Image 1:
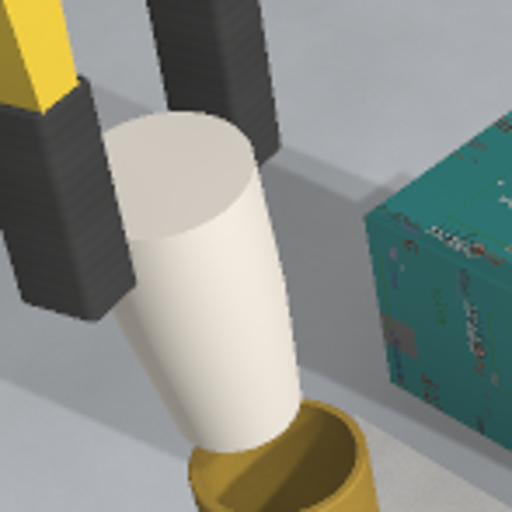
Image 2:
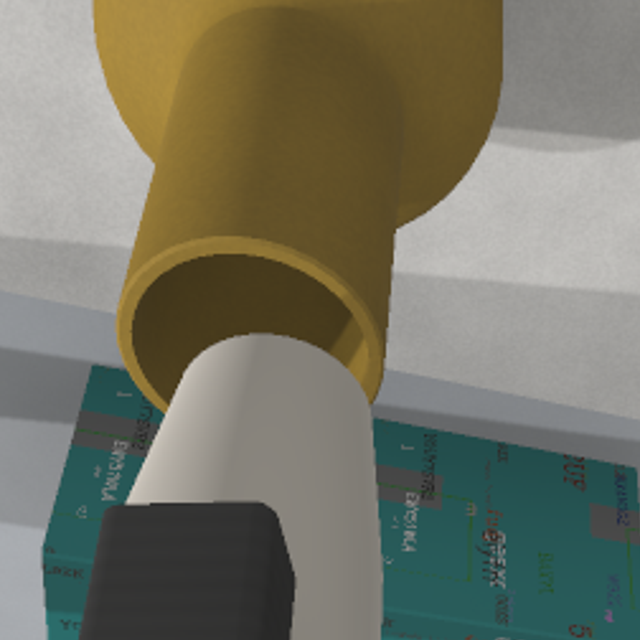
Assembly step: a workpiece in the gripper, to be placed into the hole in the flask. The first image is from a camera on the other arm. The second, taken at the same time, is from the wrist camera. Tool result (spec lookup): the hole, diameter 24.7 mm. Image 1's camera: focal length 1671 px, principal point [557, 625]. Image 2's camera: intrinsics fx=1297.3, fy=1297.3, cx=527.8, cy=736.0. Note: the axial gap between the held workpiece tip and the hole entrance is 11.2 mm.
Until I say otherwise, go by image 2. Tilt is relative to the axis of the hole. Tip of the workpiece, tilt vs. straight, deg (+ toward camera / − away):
-4°

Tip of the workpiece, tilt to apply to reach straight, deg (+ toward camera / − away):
4°

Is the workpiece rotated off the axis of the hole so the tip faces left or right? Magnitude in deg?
Right, 1 degree

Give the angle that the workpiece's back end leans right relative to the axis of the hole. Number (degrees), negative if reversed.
-1

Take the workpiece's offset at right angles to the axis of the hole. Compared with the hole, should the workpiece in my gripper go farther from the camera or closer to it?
It should go farther from the camera.

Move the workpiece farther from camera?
Yes

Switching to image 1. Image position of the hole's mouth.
[277, 457]

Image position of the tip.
[237, 404]

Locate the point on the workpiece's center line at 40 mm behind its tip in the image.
[164, 194]

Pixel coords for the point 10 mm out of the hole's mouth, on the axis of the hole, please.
[266, 410]

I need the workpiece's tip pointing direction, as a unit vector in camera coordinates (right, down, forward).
[0.08, 0.58, 0.81]

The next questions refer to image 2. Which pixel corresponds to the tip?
[275, 417]

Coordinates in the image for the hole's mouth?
[251, 355]

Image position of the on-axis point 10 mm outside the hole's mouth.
[240, 420]

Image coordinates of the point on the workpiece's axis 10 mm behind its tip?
[264, 483]

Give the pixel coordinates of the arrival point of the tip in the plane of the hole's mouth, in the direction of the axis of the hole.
[286, 343]

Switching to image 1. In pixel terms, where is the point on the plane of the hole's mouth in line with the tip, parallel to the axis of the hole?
[251, 457]

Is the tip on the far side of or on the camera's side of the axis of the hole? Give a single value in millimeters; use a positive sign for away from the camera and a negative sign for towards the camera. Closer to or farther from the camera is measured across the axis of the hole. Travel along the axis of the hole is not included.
1.5

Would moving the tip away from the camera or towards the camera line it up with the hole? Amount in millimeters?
Towards, 1.5 mm
